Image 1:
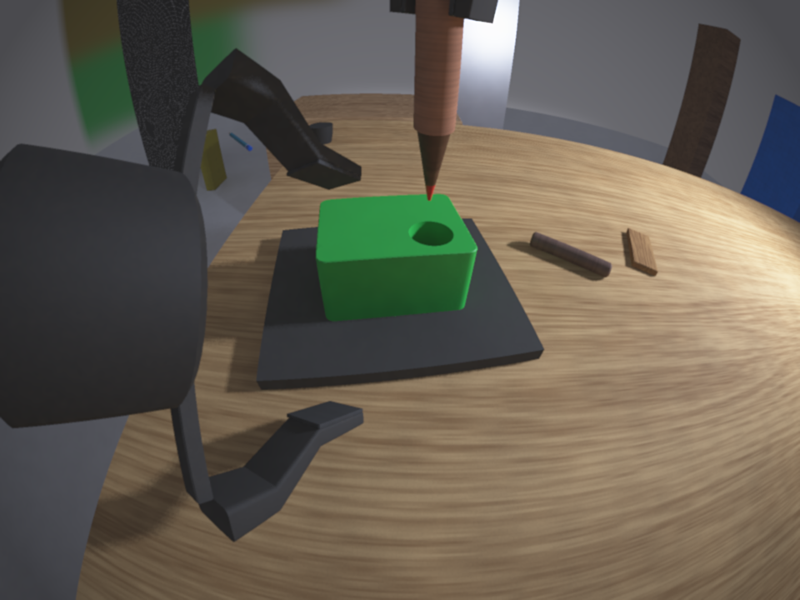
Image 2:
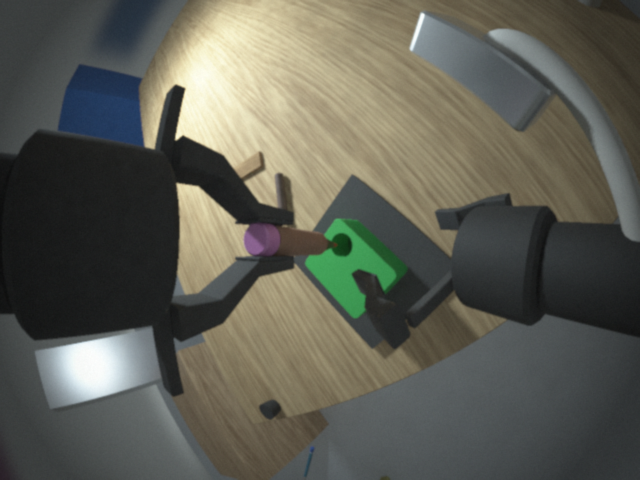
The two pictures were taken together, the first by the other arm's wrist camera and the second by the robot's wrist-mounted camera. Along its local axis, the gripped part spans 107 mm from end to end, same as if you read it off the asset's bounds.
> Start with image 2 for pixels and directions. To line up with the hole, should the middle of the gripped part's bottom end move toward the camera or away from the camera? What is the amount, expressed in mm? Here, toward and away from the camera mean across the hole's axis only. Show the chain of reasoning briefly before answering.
Image 2: leading end at [336, 245], hole at [341, 245]
Image 1: leading end at [429, 199], hole at [431, 233]
Let g be the gap along the axis, d the offset away from image 2's camera, and s the offset downward in image 2
s ≈ -0.6 mm
In image 2 it looks 4.6 mm out along the axis: 0.48 g + 0.88 d = 4.6
In image 1 it looks 15.5 mm out along the axis: 0.84 g + 0.49 d + 0.24 s = 15.5
Solving: g = 22.8 mm, d = -7.2 mm
Answer: 7.2 mm away
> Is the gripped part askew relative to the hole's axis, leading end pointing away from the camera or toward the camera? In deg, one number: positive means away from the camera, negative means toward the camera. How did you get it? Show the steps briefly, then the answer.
Leading end at [336, 245]
50 mm back along its center line: [308, 243]
If it were straight, that would be at [300, 249]
The difference has a component of 8.7 px toward the camera
At about 1.17 px/mm, that's 8.7 / 1.17 = 7.4 mm
Its back end leans asin(7.4 / 50) = 9° that way, so its leading end points away from the camera
Answer: 9
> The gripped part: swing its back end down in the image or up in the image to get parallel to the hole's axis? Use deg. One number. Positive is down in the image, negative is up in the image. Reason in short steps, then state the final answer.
Leading end at [336, 245]
50 mm back along its center line: [308, 243]
If it were straight, that would be at [300, 249]
The difference has a component of 4.8 px up in the image
At about 1.46 px/mm, that's 4.8 / 1.46 = 3.3 mm
Its back end leans asin(3.3 / 50) = 4° that way, so its leading end points down in the image
Answer: 4
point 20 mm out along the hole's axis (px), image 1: [434, 199]
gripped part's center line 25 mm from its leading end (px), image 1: [432, 153]
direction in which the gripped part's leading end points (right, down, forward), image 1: [0.01, 0.60, 0.80]
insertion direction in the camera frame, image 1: [-0.02, 0.72, 0.69]
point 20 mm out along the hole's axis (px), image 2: [330, 246]
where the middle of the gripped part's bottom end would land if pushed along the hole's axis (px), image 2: [348, 243]
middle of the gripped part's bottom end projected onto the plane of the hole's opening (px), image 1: [425, 239]
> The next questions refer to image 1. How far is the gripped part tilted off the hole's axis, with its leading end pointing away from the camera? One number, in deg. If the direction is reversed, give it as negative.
9
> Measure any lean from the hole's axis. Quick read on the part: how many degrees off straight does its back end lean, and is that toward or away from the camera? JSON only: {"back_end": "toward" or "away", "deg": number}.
{"back_end": "toward", "deg": 9}
